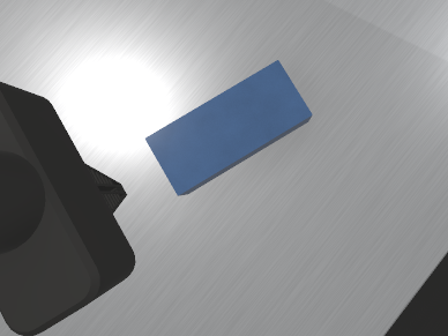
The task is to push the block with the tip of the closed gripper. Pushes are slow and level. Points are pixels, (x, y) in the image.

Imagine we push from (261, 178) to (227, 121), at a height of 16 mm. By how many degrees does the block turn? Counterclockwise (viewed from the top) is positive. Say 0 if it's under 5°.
0
